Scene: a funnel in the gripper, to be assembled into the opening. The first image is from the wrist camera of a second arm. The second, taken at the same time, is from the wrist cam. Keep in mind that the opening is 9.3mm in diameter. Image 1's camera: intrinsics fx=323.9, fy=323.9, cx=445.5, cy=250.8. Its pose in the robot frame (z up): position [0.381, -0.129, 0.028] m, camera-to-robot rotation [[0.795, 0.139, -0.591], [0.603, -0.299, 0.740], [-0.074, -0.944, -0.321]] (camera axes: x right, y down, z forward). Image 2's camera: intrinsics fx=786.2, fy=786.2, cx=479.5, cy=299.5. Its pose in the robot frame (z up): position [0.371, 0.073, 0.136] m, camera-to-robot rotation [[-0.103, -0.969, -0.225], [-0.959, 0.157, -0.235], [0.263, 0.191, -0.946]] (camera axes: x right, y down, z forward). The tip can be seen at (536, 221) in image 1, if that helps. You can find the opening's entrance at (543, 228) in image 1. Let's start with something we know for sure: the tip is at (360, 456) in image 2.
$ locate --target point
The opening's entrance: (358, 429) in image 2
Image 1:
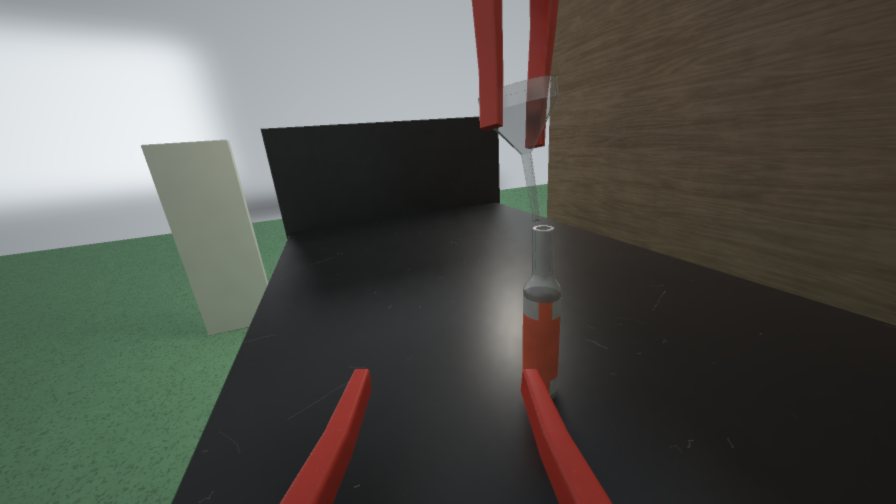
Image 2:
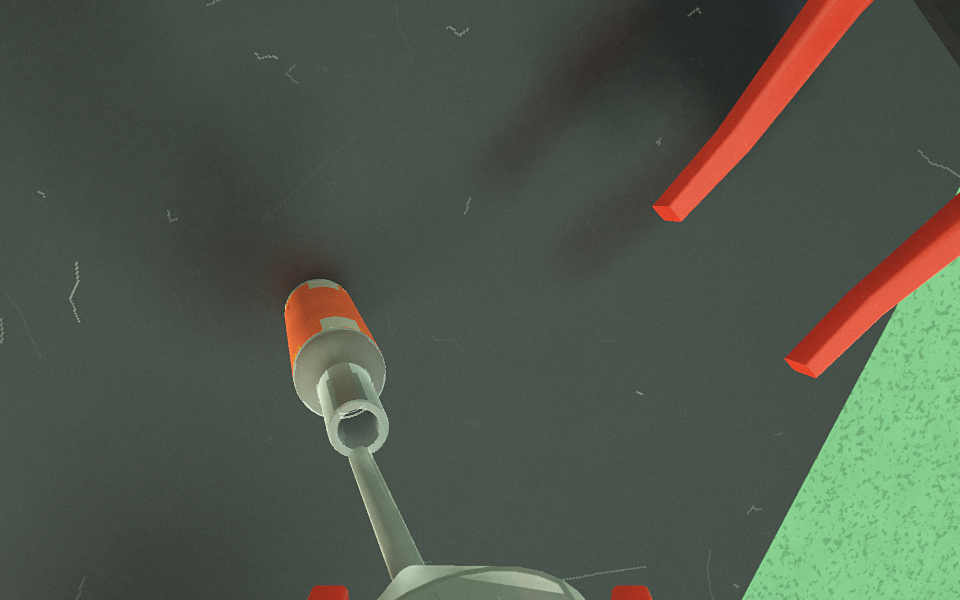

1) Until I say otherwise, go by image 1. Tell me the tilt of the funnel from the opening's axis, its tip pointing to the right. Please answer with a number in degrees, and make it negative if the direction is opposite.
9
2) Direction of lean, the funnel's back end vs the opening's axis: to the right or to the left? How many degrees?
left, 9°
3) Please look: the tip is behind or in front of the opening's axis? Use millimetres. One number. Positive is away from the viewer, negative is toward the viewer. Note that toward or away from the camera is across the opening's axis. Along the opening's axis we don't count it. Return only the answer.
2
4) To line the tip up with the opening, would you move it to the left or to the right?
right
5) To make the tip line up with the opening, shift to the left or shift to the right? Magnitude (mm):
right, 4 mm
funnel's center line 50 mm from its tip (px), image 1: (524, 139)
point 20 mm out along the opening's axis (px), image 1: (544, 196)
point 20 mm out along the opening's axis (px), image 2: (370, 465)
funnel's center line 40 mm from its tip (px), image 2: (408, 573)
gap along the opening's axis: 4 mm
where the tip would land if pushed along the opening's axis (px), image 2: (358, 450)
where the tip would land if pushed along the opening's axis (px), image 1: (536, 226)
